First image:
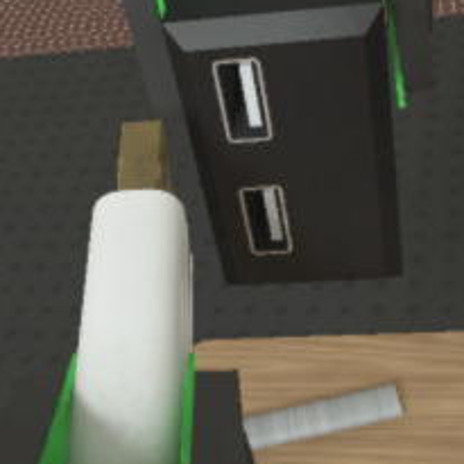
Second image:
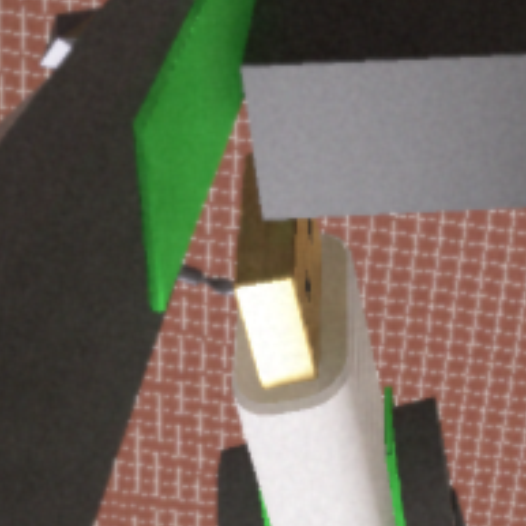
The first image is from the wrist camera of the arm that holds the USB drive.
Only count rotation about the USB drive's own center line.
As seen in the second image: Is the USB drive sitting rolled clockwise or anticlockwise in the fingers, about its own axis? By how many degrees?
4° clockwise
